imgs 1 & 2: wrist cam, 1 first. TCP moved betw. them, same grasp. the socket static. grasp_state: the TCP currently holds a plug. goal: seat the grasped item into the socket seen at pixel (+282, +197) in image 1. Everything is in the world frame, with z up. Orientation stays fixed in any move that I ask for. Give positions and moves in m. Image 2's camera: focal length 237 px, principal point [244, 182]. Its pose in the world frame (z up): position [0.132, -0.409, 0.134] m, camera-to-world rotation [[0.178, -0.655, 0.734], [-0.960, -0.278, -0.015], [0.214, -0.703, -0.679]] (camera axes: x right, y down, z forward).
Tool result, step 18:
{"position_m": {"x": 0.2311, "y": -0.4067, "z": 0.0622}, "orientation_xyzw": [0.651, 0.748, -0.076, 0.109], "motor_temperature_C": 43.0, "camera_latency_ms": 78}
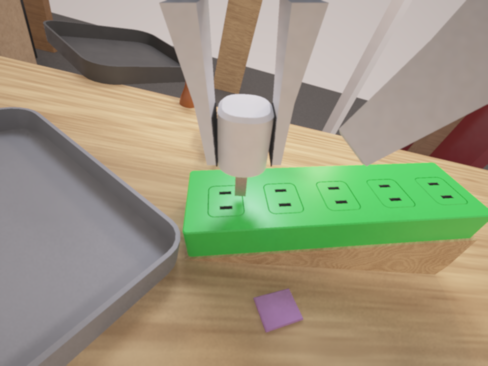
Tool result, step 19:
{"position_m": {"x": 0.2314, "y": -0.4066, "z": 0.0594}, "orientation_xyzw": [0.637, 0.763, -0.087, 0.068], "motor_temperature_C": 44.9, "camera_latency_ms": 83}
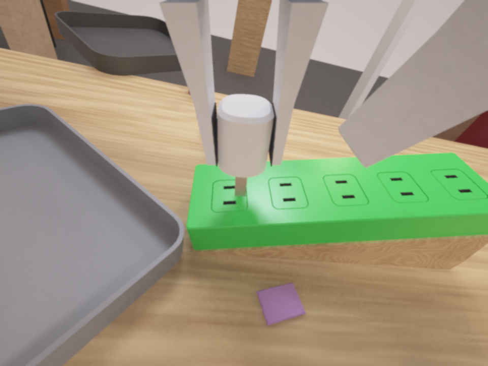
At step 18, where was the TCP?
{"x": 0.2311, "y": -0.4067, "z": 0.0622}
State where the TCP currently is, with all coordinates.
{"x": 0.2314, "y": -0.4066, "z": 0.0594}
